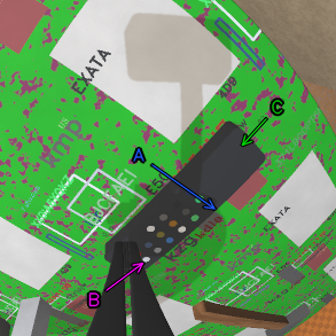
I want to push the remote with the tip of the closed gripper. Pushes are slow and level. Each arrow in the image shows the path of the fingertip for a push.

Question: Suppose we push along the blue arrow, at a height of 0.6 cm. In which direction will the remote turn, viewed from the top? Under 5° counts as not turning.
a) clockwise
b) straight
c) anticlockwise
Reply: a
